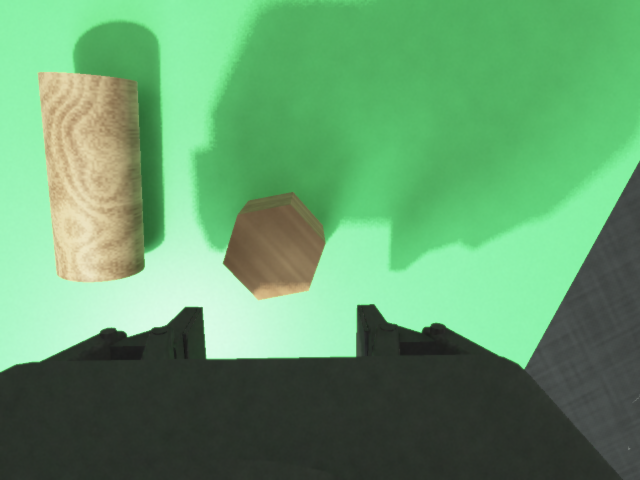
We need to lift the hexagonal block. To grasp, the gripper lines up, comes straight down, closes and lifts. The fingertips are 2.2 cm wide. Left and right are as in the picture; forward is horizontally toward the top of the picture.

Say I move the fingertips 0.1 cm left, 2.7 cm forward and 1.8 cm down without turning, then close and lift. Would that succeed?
Yes.

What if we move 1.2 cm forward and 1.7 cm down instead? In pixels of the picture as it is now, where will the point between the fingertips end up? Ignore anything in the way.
(282, 284)

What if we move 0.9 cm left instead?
(255, 333)

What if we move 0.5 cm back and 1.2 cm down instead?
(283, 330)

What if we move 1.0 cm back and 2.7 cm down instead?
(285, 325)

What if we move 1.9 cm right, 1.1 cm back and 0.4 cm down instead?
(334, 354)

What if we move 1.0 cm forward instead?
(280, 308)
